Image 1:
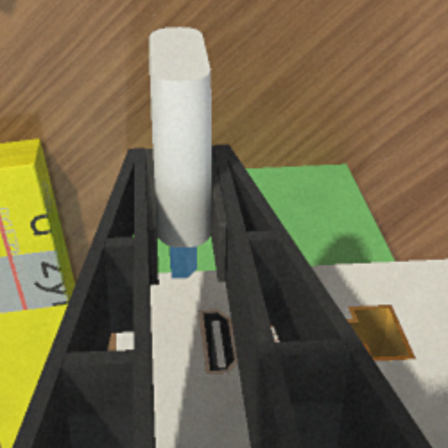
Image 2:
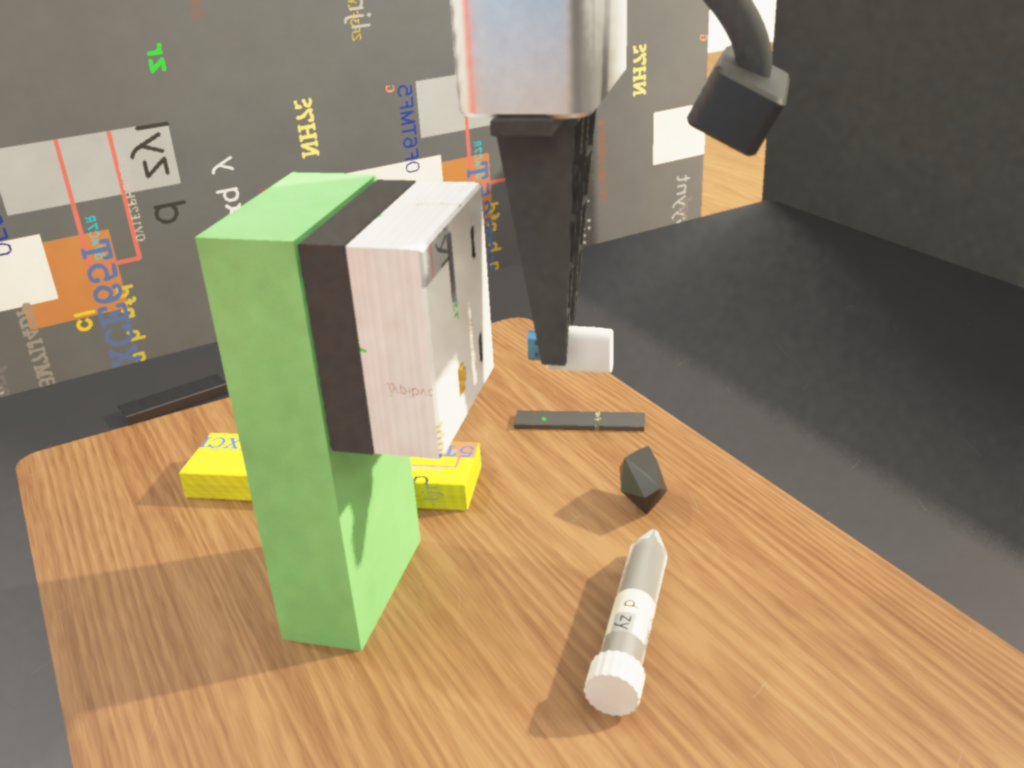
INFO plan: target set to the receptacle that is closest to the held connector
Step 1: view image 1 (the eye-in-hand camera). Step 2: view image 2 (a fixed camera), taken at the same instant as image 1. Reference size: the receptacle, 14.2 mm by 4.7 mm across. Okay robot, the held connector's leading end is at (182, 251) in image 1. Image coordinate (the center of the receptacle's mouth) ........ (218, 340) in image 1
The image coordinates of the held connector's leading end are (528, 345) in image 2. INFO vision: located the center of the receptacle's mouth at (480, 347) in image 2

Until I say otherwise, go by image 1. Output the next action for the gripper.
Move the held connector 6.5 mm right. Then guide it straight in.
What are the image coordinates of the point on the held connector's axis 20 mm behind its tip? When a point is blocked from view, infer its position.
(180, 155)
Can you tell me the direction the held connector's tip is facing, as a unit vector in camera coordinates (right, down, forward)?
[0.03, 0.89, 0.45]
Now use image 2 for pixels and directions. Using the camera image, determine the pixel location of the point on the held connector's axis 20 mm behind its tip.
(571, 348)
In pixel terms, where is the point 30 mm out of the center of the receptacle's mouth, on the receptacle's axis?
(544, 352)
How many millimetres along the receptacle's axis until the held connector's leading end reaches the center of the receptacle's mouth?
20.8 mm
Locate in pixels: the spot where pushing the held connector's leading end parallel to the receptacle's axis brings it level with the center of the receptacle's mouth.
(484, 343)
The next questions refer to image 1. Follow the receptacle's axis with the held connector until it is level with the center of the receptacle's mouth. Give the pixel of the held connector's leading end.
(183, 338)
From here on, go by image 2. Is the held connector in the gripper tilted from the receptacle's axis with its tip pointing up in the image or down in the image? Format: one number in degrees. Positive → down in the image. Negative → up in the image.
0
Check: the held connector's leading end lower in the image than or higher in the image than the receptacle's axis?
higher
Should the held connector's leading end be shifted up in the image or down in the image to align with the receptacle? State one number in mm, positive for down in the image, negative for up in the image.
+2.3
